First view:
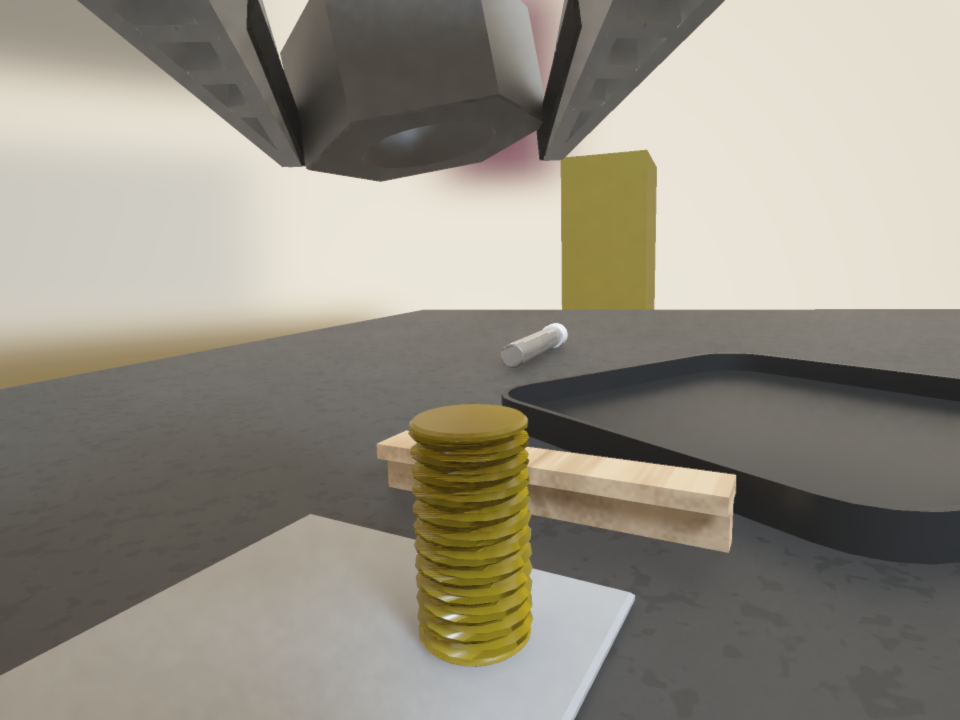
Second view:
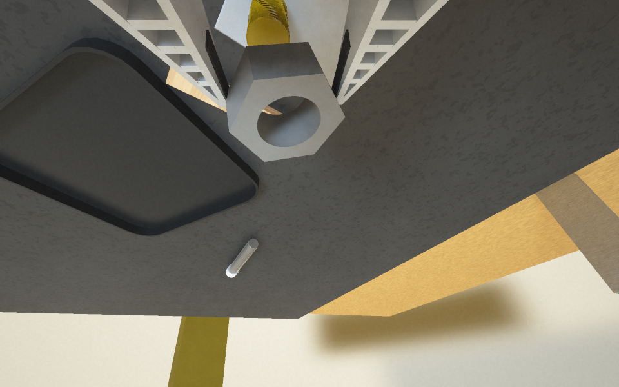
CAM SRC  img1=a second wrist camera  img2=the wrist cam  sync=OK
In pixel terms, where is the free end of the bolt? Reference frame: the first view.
(468, 417)
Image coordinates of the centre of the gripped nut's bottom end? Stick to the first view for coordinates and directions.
(429, 147)
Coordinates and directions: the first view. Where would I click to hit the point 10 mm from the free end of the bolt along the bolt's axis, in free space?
(466, 356)
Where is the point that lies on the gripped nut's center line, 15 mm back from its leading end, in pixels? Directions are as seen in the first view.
(407, 44)
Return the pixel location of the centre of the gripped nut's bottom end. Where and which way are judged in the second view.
(279, 91)
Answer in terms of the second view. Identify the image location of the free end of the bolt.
(268, 41)
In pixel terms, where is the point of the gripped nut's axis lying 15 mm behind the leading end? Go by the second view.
(288, 119)
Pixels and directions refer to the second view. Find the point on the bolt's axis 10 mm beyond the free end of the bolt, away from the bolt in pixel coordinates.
(267, 51)
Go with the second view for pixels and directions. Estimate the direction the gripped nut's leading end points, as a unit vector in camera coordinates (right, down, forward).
[-0.24, -0.82, 0.52]
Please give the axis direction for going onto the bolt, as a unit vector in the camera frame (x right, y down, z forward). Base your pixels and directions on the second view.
[-0.08, -0.79, 0.61]
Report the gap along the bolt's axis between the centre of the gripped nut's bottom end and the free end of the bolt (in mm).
42.1 mm
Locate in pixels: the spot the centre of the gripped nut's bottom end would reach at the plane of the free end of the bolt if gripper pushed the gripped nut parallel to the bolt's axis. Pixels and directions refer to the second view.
(278, 39)
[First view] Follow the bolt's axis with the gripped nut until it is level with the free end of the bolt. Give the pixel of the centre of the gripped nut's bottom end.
(440, 419)
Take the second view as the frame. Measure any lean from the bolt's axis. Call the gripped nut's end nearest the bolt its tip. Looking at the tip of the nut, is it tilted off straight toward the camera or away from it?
Toward
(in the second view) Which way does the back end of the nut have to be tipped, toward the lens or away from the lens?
Toward the lens
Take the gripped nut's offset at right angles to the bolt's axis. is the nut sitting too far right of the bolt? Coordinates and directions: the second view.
yes
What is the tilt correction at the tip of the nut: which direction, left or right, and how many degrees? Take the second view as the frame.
Right, 9.8°
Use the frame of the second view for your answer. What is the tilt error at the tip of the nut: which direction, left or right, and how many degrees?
Left, 9.8°
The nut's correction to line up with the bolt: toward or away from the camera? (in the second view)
Away
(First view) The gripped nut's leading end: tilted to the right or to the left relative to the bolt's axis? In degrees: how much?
right, 9.7 degrees
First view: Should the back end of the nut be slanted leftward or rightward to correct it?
It should be slanted rightward.
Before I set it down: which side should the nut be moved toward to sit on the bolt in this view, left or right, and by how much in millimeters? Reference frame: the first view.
Right, 4.5 millimeters
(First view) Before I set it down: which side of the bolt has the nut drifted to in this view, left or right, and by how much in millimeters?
Left, 4.5 millimeters
